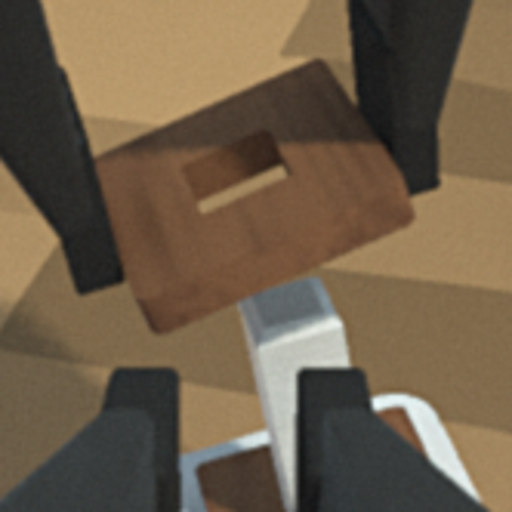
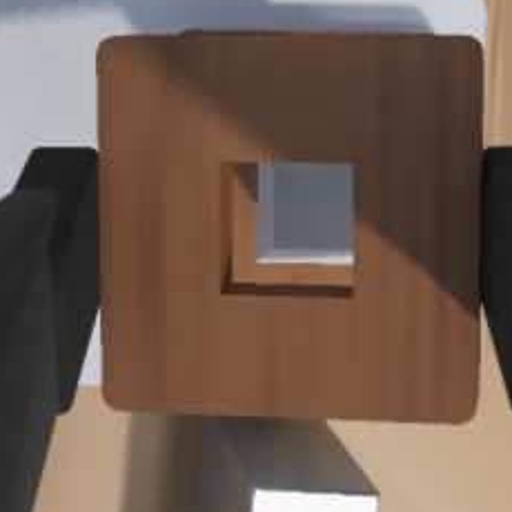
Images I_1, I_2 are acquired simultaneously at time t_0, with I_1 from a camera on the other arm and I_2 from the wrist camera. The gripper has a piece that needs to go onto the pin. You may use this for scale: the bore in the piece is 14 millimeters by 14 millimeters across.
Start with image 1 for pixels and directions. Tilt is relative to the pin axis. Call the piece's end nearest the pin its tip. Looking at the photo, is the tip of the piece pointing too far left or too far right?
It's pointing too far right.
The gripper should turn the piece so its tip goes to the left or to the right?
So the tip goes to the left.
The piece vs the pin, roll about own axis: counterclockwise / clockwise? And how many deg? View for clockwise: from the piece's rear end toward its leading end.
Counterclockwise, 1 degree
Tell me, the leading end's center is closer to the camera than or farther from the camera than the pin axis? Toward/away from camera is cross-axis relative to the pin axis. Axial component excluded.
Farther
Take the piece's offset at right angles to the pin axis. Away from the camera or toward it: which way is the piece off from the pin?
away
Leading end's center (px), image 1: [251, 207]
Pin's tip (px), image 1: [287, 303]
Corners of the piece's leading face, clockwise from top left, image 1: [103, 195], [334, 92], [420, 222], [155, 341]
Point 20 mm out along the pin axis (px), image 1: [265, 196]
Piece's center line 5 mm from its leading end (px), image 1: [240, 181]
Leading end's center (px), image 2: [296, 220]
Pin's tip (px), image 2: [313, 210]
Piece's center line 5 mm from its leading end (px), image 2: [288, 226]
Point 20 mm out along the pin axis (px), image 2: [316, 236]
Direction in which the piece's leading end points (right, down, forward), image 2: [0.16, -0.12, 0.98]
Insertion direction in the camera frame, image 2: [0.01, -0.13, 0.99]
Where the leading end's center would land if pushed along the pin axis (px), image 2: [295, 198]
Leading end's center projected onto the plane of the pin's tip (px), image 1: [271, 301]
